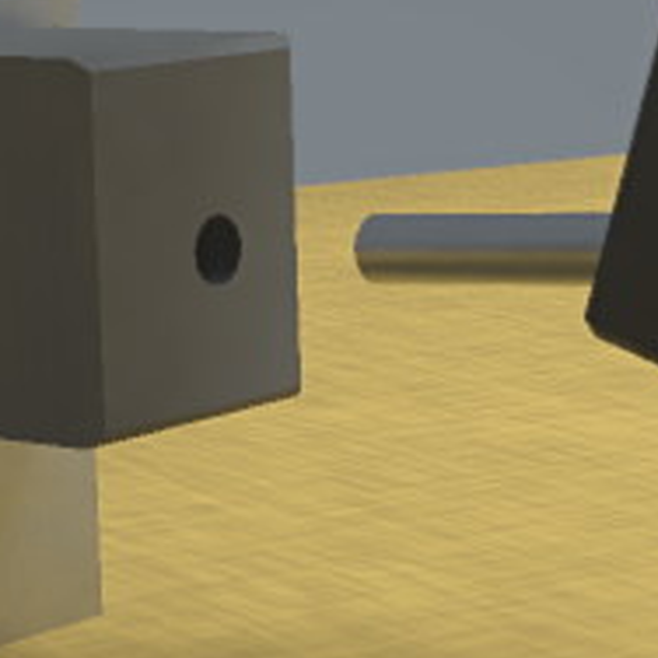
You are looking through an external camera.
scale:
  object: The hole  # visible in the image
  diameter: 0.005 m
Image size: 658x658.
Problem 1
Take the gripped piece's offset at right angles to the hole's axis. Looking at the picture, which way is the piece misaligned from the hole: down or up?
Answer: Up
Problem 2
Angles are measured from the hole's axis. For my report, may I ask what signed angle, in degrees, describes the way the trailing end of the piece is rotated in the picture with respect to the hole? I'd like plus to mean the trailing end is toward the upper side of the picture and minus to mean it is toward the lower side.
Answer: +3°
